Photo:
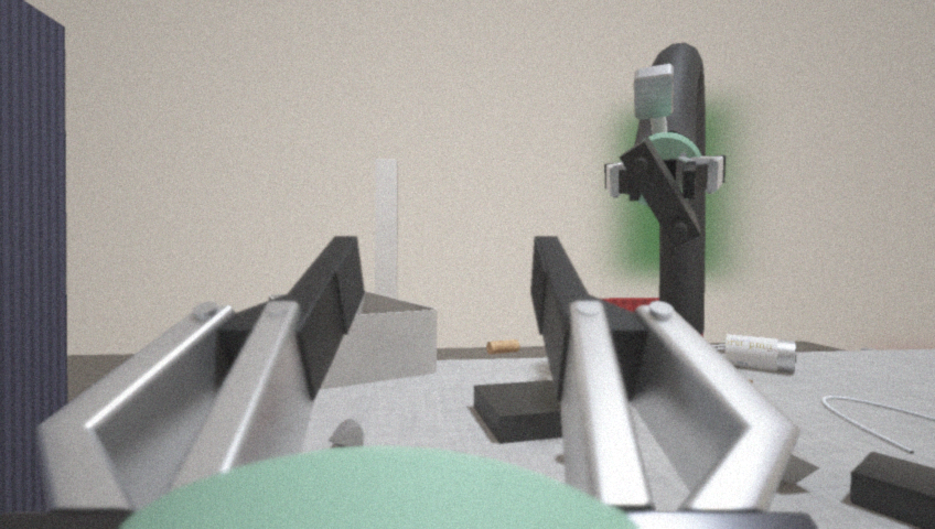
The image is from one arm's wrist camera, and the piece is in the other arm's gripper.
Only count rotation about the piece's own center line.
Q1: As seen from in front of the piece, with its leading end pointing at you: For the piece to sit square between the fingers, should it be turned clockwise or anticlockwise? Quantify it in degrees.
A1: 29° clockwise
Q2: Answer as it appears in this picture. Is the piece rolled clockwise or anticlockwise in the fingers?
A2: anticlockwise
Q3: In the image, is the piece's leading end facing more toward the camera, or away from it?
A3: toward
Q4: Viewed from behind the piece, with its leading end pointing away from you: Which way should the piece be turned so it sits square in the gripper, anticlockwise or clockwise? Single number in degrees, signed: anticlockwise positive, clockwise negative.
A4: 29
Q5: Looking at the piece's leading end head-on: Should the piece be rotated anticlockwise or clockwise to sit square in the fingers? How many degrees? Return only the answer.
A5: 29° clockwise
